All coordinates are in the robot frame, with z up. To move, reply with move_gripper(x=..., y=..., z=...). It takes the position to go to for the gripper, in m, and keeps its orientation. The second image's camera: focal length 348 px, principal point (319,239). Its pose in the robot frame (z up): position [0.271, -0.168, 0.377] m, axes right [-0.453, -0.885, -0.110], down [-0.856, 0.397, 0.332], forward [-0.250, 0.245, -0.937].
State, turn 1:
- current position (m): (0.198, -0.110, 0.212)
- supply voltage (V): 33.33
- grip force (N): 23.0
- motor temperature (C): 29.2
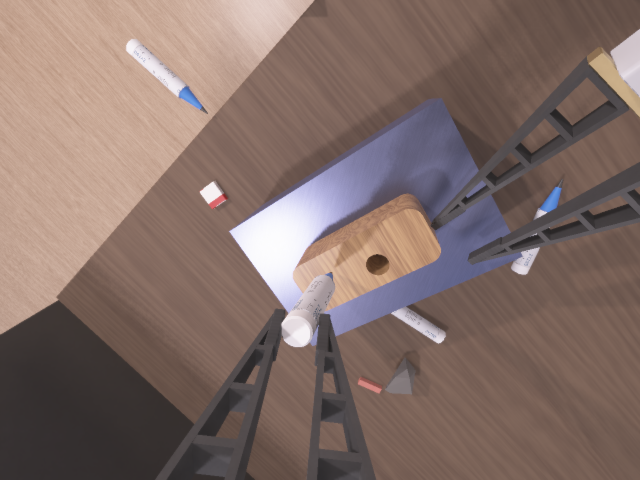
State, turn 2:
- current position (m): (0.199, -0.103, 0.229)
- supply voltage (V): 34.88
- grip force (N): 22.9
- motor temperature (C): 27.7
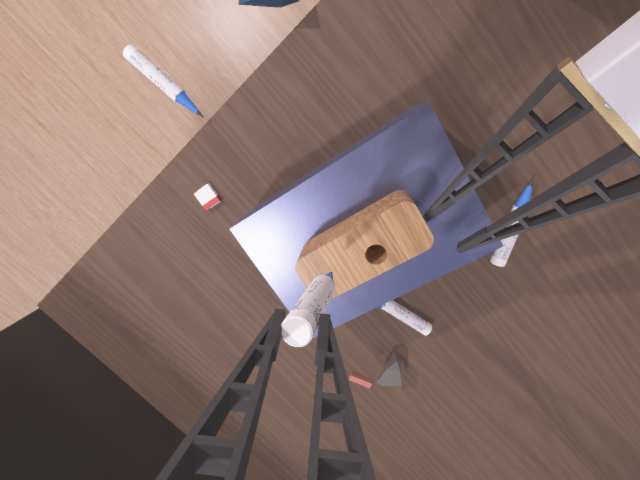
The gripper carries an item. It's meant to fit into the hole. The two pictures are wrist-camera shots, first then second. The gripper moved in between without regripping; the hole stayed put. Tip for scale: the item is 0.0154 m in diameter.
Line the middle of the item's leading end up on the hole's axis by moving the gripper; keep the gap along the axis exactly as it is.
move_gripper(x=0.190, y=-0.135, z=0.229)
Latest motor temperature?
27.7 C
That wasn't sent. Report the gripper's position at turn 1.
(0.198, -0.110, 0.212)
